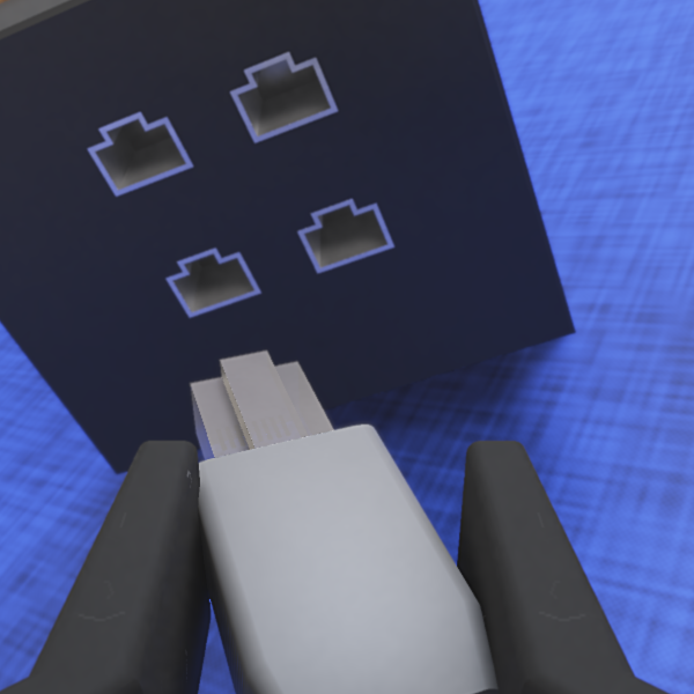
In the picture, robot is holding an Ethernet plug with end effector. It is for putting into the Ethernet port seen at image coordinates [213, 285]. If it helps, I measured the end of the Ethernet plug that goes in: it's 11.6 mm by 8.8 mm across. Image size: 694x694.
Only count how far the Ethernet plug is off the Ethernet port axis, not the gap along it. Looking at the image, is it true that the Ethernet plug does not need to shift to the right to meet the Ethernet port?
Yes
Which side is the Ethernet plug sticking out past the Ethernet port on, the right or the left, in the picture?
right
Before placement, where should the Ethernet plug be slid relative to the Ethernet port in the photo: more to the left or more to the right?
It should be slid more to the left.
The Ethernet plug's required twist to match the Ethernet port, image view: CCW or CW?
CCW
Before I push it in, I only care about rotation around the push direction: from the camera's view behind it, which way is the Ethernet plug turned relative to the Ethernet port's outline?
Clockwise
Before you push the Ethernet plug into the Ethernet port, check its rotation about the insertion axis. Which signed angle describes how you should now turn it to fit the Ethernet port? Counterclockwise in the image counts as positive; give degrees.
+22°
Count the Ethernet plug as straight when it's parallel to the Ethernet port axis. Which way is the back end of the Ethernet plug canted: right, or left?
It's canted right.
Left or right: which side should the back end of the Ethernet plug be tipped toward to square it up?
Left
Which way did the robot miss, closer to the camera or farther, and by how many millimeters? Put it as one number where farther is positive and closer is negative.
-21 mm
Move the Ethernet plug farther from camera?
Yes
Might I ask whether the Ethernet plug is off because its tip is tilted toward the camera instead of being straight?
No
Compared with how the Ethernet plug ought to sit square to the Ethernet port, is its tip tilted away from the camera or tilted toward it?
Away from the camera
